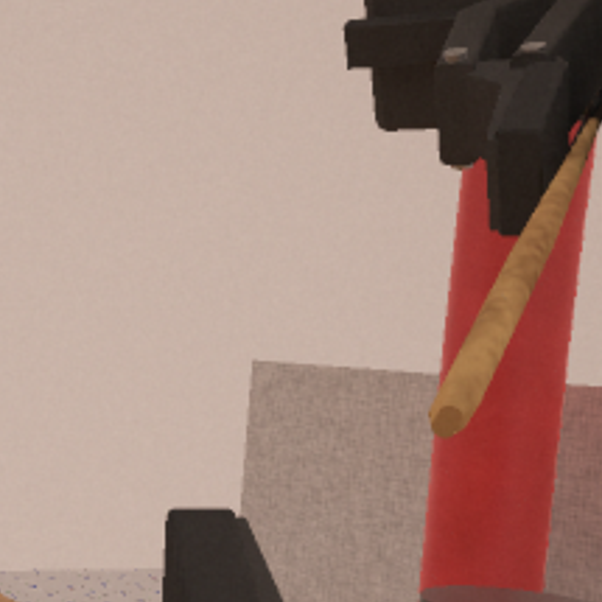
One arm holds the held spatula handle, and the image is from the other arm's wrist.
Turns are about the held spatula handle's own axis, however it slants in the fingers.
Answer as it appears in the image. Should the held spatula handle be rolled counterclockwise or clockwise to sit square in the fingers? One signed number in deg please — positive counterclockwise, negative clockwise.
28.1
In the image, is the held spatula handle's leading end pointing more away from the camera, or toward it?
Toward
